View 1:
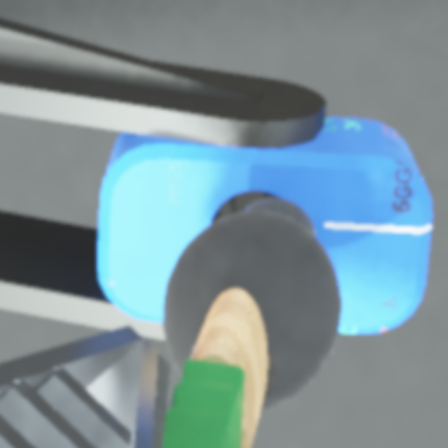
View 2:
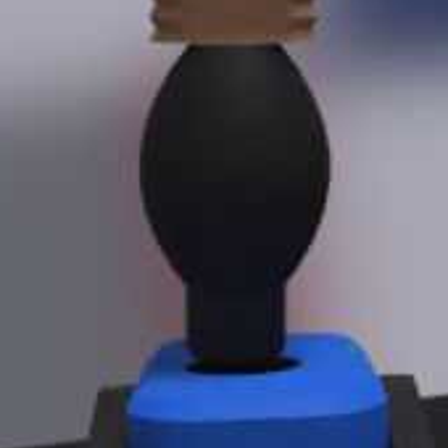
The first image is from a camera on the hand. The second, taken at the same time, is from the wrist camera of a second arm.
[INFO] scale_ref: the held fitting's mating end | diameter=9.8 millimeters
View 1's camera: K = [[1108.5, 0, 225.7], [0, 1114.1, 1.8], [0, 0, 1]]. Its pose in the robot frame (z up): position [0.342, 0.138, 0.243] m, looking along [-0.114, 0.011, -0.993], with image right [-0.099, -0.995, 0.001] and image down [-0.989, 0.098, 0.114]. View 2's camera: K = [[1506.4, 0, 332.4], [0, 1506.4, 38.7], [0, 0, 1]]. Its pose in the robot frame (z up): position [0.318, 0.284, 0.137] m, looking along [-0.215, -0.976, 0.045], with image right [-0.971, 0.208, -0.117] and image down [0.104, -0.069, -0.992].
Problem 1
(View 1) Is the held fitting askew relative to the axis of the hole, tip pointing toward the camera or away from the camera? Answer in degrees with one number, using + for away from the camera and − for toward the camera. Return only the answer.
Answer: 0
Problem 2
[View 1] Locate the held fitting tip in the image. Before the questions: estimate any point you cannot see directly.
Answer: (275, 234)
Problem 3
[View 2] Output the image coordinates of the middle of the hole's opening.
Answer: (243, 365)
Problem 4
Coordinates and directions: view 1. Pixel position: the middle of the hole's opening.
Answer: (254, 234)
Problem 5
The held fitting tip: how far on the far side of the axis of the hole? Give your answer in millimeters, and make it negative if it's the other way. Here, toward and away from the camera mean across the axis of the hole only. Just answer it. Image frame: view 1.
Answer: -0.3
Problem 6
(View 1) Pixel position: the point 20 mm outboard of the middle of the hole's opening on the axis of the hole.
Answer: (258, 312)
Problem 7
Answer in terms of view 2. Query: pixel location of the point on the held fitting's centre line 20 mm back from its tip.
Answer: (234, 147)
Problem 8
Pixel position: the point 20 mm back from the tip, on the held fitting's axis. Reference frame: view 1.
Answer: (249, 314)
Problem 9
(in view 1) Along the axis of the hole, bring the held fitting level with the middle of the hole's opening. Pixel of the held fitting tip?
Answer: (275, 230)
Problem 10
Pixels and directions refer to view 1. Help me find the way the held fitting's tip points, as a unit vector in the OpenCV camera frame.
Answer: [0.18, -0.21, 0.96]
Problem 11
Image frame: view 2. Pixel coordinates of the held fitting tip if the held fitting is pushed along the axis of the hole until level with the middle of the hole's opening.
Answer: (236, 361)
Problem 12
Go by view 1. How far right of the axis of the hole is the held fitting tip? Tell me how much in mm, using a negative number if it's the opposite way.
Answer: 2.5
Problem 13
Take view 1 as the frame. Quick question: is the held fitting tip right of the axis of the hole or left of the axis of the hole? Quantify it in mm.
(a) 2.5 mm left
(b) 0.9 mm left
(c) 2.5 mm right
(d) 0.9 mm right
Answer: c
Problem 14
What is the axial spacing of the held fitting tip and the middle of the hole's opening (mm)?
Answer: 1.2 mm
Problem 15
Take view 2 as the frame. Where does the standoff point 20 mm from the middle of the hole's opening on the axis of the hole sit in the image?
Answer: (237, 157)
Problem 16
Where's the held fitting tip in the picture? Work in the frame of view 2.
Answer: (236, 348)
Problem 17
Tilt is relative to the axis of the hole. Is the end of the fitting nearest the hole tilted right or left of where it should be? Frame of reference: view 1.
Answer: right
